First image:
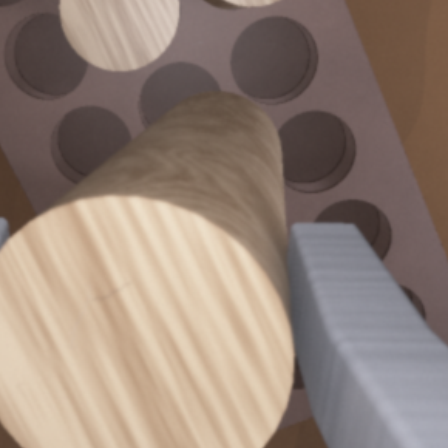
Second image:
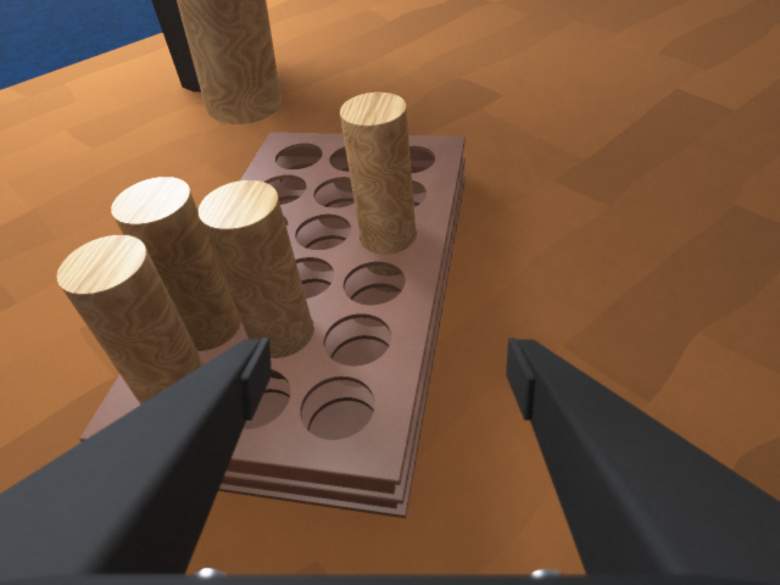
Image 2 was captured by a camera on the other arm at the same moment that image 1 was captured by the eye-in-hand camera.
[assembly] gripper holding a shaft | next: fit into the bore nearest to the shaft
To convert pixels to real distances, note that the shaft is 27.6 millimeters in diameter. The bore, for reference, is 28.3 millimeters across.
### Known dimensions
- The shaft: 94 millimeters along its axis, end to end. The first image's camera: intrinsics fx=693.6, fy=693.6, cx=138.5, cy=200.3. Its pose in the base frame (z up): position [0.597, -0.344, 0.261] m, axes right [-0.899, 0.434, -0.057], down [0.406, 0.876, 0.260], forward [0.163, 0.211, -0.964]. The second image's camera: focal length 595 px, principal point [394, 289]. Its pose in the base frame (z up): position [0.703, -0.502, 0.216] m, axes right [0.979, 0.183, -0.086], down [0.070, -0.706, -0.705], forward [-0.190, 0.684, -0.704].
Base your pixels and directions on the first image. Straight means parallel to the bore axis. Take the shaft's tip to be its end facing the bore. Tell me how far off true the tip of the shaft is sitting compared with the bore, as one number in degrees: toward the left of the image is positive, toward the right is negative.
-7°

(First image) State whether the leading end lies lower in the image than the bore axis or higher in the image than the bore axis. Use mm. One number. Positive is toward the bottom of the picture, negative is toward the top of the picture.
-0.2
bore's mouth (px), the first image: [180, 105]
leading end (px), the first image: [215, 155]
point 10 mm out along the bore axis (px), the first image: [180, 109]
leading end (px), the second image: [243, 102]
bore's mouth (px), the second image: [303, 277]
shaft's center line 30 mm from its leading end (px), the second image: [226, 22]
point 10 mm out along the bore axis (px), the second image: [299, 261]
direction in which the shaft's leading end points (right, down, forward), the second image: [-0.01, 0.64, 0.77]
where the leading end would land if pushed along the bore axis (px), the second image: [292, 272]
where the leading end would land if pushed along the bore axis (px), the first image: [202, 104]

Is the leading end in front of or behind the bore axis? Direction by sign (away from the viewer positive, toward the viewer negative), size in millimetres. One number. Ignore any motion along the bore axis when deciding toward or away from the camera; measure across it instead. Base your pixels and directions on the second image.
+5.8
